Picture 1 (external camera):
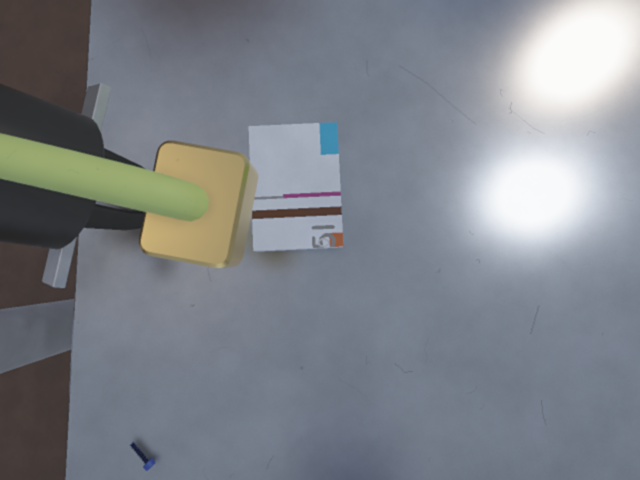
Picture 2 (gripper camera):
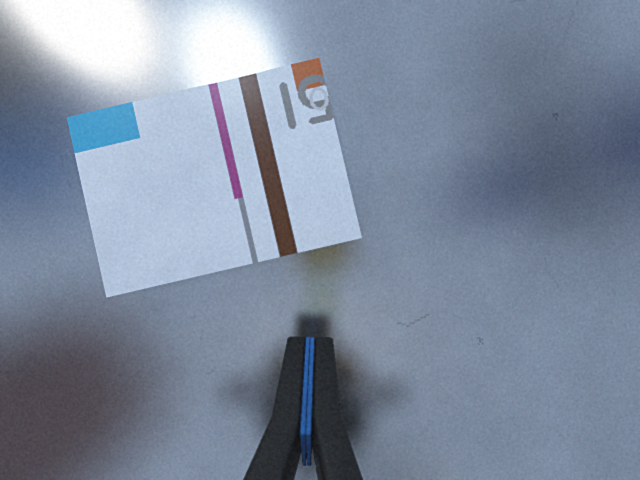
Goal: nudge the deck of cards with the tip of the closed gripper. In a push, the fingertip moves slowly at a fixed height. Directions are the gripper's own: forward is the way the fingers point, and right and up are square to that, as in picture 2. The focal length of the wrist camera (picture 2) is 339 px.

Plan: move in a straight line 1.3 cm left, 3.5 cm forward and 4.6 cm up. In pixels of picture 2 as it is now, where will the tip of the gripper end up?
[274, 182]

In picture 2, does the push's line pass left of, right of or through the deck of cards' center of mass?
Right of it

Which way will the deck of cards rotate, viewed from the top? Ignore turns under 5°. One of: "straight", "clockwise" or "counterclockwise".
counterclockwise

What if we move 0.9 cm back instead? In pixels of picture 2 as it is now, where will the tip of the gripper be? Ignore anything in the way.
[309, 380]

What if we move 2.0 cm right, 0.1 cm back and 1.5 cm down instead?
[366, 385]
